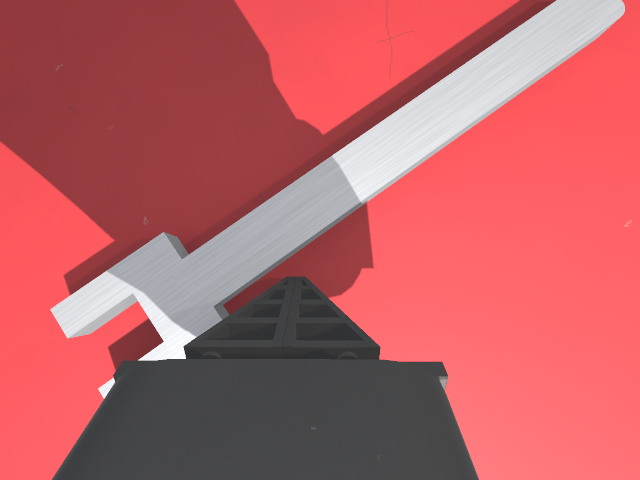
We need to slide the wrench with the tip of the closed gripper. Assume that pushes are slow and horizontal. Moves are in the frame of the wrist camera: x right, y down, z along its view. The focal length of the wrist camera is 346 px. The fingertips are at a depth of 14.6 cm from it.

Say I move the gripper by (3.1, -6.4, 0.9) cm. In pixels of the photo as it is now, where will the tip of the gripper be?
(365, 136)

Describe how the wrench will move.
It slides along with almost no turn.
